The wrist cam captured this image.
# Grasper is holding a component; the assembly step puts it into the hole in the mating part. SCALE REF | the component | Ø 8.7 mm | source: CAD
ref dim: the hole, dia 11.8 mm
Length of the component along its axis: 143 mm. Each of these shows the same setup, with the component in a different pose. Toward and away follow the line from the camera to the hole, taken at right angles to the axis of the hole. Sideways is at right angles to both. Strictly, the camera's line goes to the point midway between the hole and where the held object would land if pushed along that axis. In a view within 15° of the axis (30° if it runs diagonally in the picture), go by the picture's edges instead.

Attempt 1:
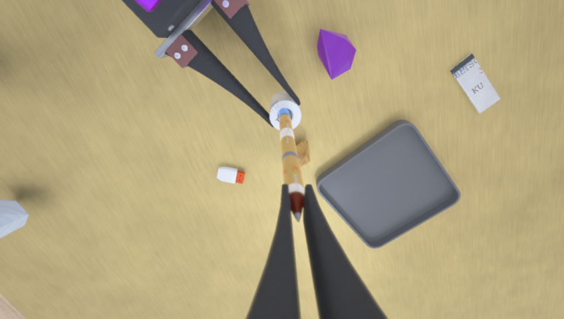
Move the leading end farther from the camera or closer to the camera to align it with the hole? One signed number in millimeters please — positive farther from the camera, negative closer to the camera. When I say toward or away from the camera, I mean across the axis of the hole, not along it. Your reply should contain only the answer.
3
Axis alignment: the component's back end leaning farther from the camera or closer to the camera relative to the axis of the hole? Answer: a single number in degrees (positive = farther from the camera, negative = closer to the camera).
0.0
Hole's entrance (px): (285,116)
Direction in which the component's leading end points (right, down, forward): [-0.02, -0.43, 0.90]
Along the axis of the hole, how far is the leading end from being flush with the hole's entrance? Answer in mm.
Can't tell exactly at this size: roughly 0 to 18 mm. A closer look would settle it.

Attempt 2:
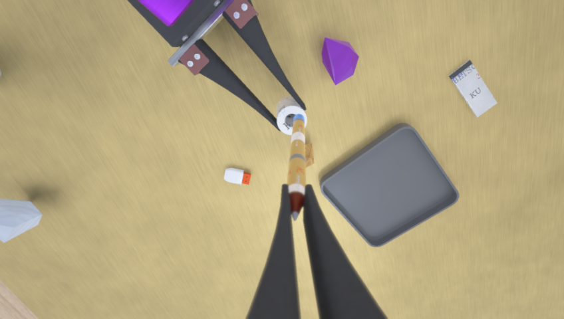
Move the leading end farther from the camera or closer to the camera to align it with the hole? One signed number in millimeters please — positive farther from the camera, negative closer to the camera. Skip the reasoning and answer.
4
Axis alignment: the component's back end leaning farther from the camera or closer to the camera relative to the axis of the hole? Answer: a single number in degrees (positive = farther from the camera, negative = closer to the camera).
-3.3
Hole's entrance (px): (292,120)
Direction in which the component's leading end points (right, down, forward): [0.07, -0.40, 0.92]
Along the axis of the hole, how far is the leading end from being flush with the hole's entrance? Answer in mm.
Can't tell exactly at this size: roughly 3 to 30 mm. A closer look would settle it.

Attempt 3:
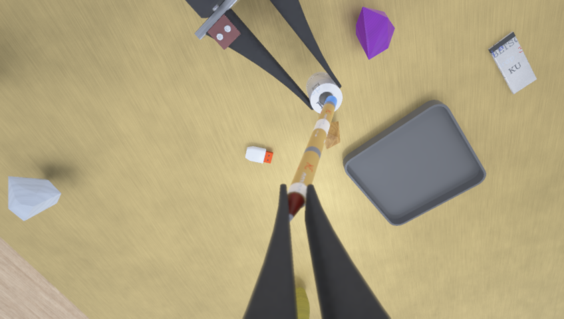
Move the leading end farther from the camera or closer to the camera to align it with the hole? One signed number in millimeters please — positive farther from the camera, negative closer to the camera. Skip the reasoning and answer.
0
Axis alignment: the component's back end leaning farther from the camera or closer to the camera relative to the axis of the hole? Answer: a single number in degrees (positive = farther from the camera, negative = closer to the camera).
-8.3
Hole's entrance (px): (326,99)
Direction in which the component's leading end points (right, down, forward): [0.26, -0.49, 0.83]
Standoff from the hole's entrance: 9 mm

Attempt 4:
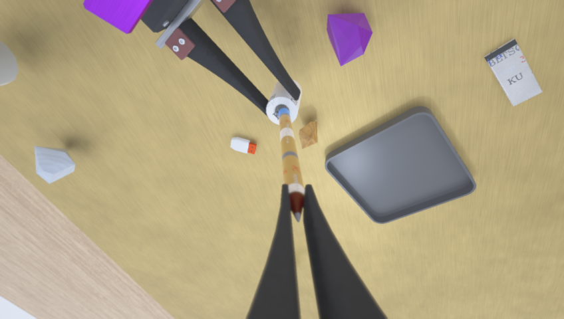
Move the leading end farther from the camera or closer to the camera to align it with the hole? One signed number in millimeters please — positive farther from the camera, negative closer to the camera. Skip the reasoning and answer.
1
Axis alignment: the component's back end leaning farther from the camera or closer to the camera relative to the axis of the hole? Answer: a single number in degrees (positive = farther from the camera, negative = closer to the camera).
-15.5
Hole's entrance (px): (281,111)
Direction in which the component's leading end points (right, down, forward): [-0.02, -0.43, 0.90]
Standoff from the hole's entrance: 2 mm

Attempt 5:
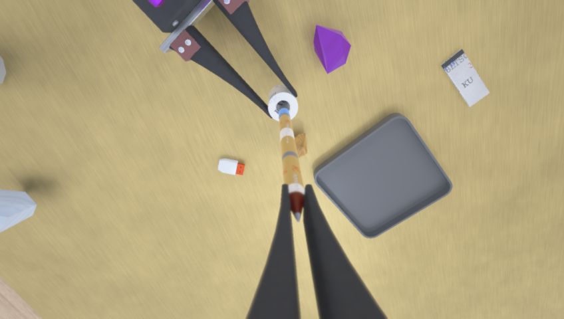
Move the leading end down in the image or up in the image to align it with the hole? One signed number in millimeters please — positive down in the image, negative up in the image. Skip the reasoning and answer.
0
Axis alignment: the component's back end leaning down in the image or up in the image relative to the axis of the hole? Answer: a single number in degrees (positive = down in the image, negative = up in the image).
0.0
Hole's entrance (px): (283,107)
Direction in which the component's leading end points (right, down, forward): [-0.02, -0.43, 0.90]
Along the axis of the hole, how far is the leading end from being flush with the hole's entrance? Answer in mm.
Can't tell exactly from nearly end-on: roughly 8 to 35 mm. A look from the side would settle it.

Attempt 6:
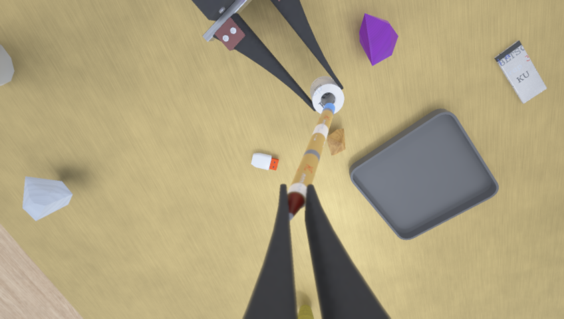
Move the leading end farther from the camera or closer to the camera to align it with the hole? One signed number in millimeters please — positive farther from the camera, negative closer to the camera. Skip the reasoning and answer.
-3
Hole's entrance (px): (328,99)
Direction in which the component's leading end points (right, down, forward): [0.25, -0.45, 0.86]
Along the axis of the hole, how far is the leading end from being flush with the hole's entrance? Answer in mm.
Can't tell exactly at this size: roughly 4 to 30 mm. A closer look would settle it.

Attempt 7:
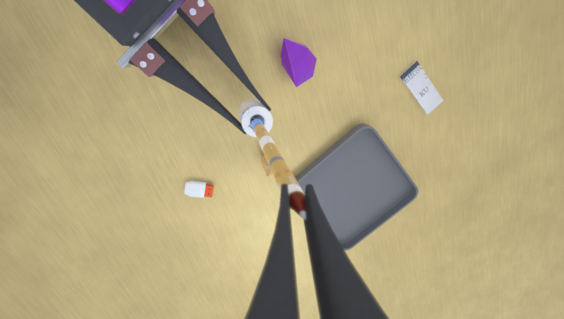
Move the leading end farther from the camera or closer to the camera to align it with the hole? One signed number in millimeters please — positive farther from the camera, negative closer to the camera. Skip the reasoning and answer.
0
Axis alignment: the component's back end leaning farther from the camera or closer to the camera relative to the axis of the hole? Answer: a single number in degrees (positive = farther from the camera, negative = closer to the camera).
0.0
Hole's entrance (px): (257,122)
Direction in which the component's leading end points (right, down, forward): [-0.19, -0.37, 0.91]
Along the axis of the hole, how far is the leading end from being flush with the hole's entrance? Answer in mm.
Can't tell exactly at this size: roughly 0 to 20 mm. A closer look would settle it.

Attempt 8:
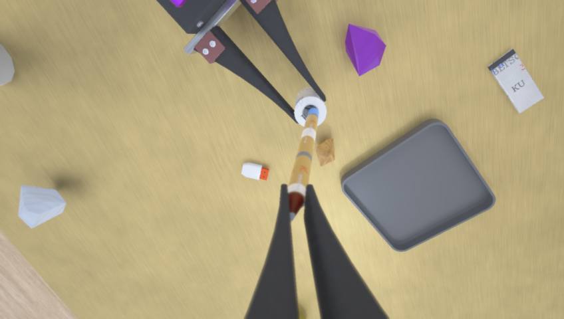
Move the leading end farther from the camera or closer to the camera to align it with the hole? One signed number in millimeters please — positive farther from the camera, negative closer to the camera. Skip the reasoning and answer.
0
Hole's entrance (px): (310,112)
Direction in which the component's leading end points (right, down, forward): [0.16, -0.43, 0.89]
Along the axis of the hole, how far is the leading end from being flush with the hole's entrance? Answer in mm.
Can't tell exactly at this size: roughly 0 to 18 mm. A closer look would settle it.
